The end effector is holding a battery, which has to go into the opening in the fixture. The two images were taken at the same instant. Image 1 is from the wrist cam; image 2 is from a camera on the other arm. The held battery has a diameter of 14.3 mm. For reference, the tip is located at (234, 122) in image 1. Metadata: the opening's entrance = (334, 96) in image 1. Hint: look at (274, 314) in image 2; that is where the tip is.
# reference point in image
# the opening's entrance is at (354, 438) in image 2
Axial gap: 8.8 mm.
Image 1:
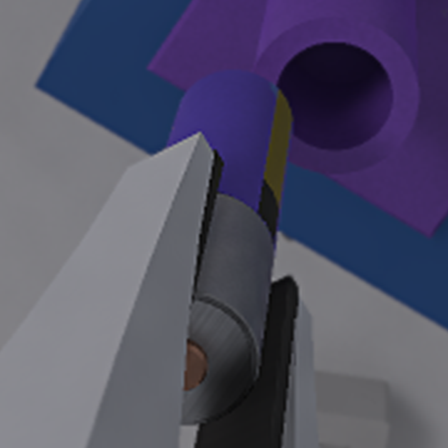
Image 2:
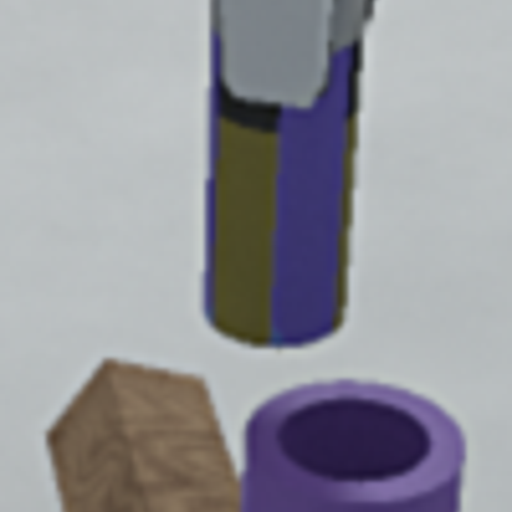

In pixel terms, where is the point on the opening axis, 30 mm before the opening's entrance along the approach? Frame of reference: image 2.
(373, 166)

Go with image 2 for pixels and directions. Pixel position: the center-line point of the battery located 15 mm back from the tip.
(280, 180)

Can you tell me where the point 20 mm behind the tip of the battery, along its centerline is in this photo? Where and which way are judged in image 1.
(217, 201)

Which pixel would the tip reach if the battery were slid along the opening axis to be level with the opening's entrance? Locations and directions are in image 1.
(241, 92)

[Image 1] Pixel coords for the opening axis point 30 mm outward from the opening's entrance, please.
(324, 211)

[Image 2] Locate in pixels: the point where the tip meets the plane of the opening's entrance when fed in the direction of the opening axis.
(270, 389)

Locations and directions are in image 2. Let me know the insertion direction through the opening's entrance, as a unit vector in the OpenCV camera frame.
[0.00, 0.83, 0.56]
